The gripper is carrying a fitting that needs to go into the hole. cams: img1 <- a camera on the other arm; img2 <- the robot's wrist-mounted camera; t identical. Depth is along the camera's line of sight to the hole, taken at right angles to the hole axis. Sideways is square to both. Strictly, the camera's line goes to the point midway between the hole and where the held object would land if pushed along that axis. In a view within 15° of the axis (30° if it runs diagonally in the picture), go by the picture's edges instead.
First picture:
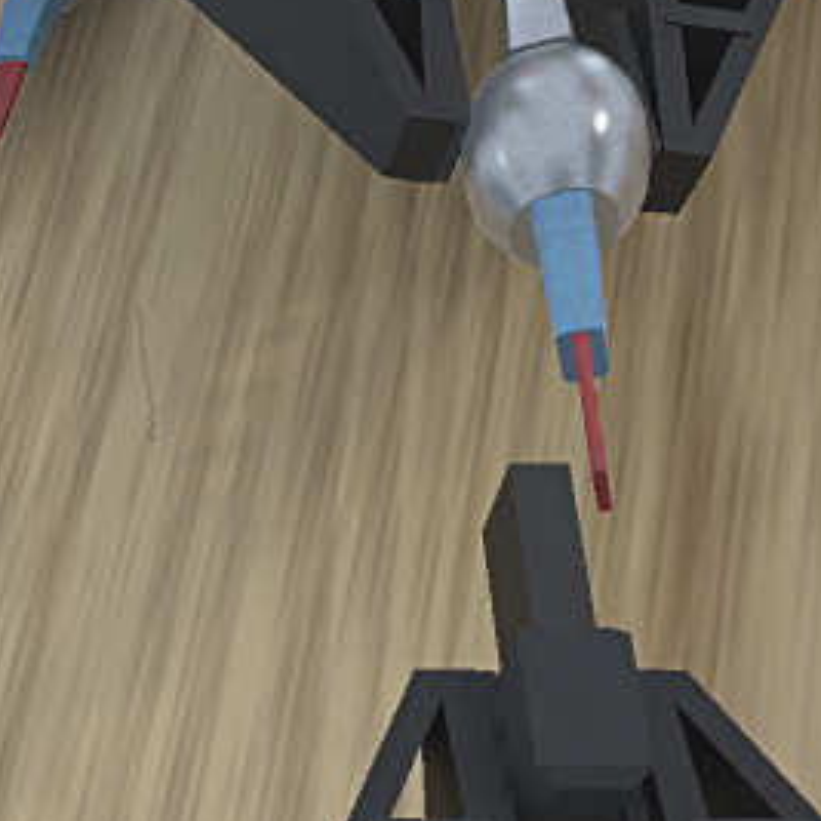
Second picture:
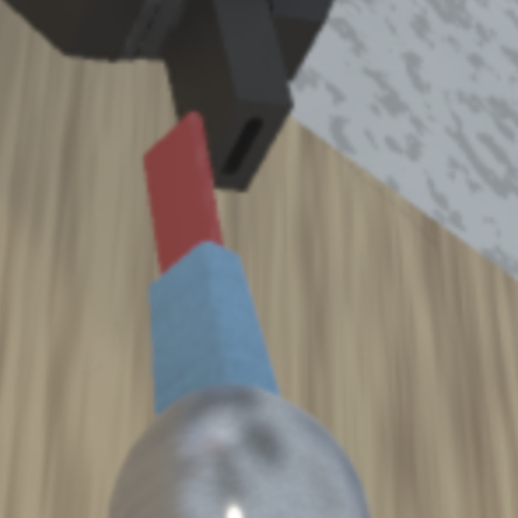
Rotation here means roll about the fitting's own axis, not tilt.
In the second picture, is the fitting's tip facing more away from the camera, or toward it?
Away
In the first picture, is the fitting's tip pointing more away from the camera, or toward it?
Toward
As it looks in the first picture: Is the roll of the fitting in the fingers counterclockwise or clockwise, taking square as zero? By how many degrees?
Counterclockwise, 30°
